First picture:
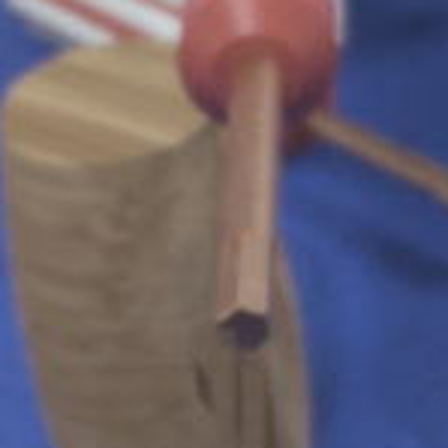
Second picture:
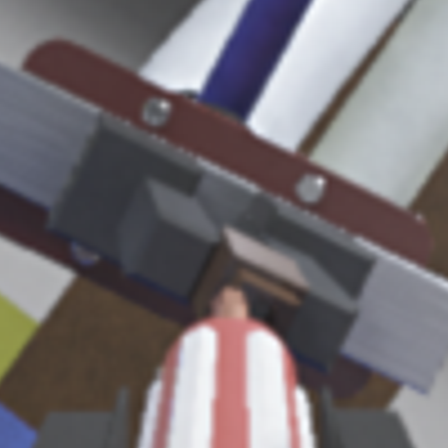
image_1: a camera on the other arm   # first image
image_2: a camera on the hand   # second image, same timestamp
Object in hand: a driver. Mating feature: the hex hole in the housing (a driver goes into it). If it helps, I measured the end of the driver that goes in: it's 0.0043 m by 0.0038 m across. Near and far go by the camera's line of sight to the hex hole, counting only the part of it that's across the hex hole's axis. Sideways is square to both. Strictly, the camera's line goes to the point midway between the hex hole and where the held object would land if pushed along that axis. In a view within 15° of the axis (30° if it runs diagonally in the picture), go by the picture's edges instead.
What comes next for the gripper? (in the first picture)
Tilt the driver's back end 6° to the left, pivoting on its tip. Twist it 16° clockwise, as seen from its back end. Shift the driver 5.2 mm to the left. Then slide it straight in.
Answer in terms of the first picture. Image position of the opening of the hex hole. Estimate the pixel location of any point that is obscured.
(175, 376)
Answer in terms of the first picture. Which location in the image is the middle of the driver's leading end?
(244, 329)
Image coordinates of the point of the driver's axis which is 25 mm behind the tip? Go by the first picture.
(252, 158)
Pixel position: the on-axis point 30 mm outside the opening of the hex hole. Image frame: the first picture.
(154, 167)
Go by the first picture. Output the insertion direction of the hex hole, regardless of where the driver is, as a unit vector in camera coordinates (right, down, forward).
[0.06, 0.62, -0.78]
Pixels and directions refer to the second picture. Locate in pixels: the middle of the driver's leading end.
(229, 304)
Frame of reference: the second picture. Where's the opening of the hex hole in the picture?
(259, 318)
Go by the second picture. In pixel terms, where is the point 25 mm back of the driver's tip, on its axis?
(228, 347)
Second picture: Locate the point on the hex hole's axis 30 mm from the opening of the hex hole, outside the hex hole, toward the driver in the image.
(287, 384)
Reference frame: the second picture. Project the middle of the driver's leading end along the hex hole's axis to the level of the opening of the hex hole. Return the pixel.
(226, 295)
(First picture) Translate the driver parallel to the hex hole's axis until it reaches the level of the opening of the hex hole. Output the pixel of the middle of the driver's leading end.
(249, 364)
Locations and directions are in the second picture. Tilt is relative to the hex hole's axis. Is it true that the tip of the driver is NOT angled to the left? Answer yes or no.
yes
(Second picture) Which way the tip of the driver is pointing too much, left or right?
It points too much to the right.
